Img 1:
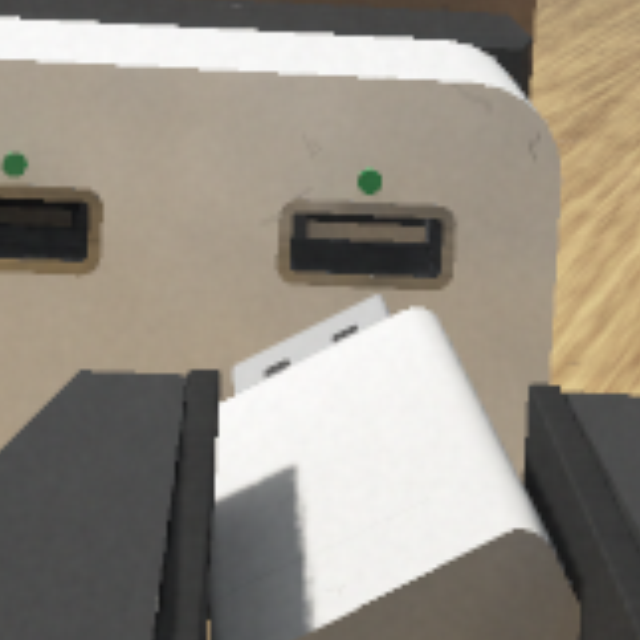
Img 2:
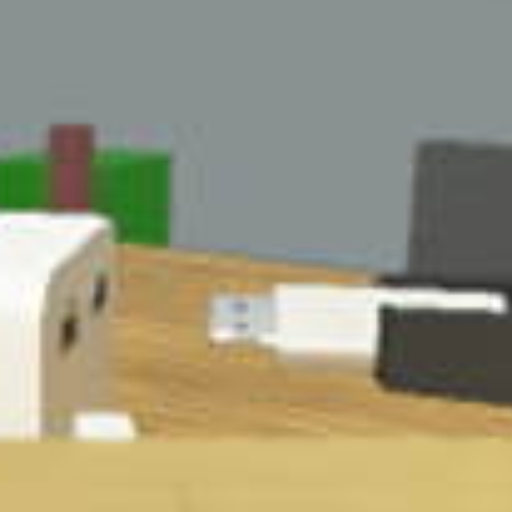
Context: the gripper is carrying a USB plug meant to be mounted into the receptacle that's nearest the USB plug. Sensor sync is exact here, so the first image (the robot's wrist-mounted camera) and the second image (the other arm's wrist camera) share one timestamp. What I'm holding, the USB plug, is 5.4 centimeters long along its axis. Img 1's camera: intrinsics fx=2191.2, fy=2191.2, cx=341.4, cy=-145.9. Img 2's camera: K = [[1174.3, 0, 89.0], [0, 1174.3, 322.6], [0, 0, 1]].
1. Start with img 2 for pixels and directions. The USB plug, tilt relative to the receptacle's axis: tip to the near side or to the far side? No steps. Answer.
Near side
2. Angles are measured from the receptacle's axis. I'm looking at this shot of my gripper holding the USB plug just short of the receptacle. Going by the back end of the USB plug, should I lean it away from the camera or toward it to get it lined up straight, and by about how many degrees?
Toward the camera, 3°
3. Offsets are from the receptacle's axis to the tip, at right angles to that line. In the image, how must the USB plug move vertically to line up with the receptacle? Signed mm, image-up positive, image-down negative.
+4.3 mm
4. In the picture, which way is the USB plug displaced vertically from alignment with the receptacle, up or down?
Down
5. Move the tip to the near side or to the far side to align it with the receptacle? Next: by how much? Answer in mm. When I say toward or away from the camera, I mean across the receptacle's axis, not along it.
3.4 mm to the far side
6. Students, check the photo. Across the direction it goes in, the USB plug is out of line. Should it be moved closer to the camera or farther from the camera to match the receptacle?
Farther
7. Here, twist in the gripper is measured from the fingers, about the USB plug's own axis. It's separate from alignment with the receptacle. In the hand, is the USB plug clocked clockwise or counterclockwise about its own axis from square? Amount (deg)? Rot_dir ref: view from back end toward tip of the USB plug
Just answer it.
29° counterclockwise
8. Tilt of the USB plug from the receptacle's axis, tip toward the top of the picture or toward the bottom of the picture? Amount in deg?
1° down
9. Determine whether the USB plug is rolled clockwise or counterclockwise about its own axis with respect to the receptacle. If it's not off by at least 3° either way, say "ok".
Counterclockwise
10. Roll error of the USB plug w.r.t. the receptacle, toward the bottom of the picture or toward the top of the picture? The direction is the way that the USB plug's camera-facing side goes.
Down
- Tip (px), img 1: (318, 356)
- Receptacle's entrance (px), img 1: (366, 245)
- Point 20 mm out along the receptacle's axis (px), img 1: (379, 305)
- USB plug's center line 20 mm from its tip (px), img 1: (342, 444)
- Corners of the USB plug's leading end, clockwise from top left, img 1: (230, 367), (380, 291), (407, 346), (257, 422)
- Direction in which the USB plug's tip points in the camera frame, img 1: [-0.09, -0.05, 1.00]
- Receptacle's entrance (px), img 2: (99, 294)
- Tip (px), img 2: (211, 323)
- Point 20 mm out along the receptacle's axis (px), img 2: (200, 300)
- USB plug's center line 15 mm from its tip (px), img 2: (290, 327)
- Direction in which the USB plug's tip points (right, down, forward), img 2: [-0.99, -0.05, 0.13]
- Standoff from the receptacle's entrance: 22.5 mm
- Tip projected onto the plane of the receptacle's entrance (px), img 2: (95, 315)
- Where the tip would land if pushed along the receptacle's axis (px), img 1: (311, 282)
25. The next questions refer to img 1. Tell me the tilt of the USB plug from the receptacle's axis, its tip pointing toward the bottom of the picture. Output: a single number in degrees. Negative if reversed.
0
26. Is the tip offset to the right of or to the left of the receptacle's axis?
Left
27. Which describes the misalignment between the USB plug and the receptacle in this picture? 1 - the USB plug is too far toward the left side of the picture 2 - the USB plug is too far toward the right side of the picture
1
